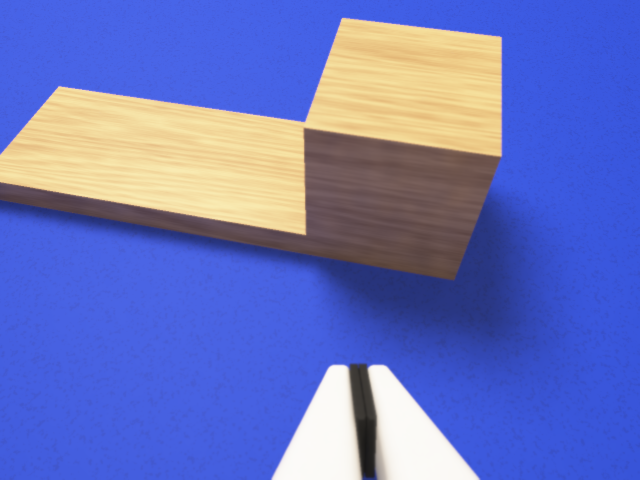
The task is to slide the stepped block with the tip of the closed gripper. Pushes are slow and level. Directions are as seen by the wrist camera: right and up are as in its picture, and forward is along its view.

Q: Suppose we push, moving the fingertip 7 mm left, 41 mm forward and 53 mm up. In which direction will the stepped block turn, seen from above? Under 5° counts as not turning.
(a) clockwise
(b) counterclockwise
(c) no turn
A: c

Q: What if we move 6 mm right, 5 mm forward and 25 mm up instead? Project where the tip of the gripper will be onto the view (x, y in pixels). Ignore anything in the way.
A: (378, 284)
